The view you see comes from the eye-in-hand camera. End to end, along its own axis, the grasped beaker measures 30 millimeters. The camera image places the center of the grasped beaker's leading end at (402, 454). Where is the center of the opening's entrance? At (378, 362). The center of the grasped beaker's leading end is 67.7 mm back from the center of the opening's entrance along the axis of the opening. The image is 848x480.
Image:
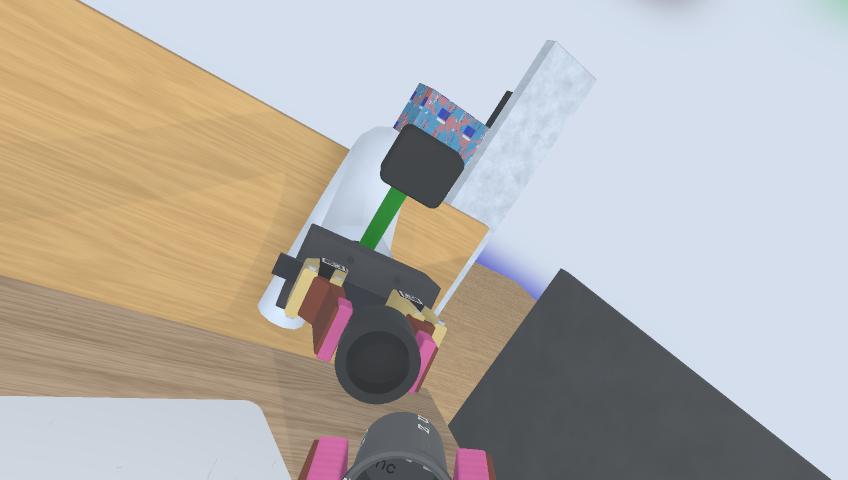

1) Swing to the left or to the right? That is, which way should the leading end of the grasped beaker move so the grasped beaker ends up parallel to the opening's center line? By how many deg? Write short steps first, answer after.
Leading end at (402, 454)
10 mm back along its center line: (400, 471)
If it were straight, that would be at (404, 473)
The difference has a component of 3.6 px to the left
At about 3.87 px/mm, that's 3.6 / 3.87 = 0.9 mm
Its back end leans asin(0.9 / 10) = 5° that way, so its leading end points to the right
So: 5° left
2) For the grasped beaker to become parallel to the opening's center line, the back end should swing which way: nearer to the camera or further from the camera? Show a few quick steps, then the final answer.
Leading end at (402, 454)
10 mm back along its center line: (400, 471)
If it were straight, that would be at (404, 473)
The difference has a component of 2.8 px nearer to the camera
At about 3.69 px/mm, that's 2.8 / 3.69 = 0.8 mm
Its back end leans asin(0.8 / 10) = 5° that way, so its leading end points further from the camera
So: further
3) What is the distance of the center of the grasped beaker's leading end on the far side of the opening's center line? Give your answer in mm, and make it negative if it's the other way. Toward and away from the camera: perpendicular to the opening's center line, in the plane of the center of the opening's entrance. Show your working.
Leading end at (402, 454), opening at (378, 362)
Gap along the axis ≈ 67.7 mm
Pushed straight in, it lands at (392, 370)
Its miss has a component of 9.3 px further from the camera
Scale that way ≈ 2.33 px/mm
Offset = 9.3 / 2.33 = 4.0 mm
So: 4.0
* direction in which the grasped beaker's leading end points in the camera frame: [0.00, -0.01, 1.00]
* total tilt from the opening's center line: 7°
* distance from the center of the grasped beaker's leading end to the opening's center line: 7.0 mm
